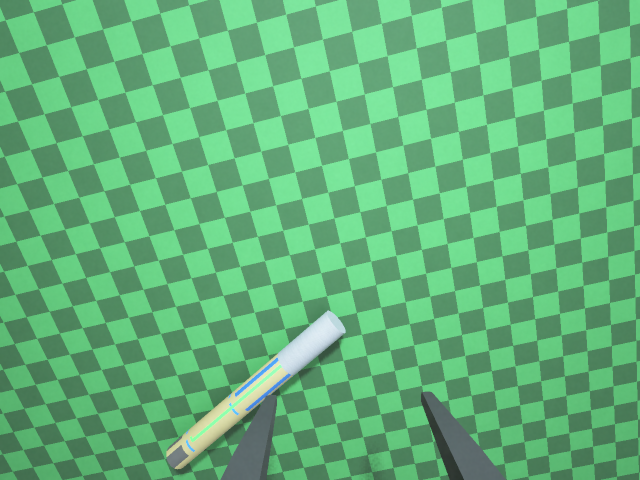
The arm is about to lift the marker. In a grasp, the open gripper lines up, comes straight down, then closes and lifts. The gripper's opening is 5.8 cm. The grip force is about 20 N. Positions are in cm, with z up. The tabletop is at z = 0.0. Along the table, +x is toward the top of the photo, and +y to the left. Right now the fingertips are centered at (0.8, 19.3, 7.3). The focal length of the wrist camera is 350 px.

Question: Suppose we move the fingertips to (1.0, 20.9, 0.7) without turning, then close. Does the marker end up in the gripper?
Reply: No.

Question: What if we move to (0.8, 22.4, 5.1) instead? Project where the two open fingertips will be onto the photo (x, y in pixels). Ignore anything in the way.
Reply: (214, 365) and (339, 362)

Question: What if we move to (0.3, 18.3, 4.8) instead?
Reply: (303, 372) and (425, 369)

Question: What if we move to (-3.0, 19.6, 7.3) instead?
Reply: (273, 476) and (408, 473)

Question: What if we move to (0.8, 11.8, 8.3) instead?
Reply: (473, 416) and (627, 412)
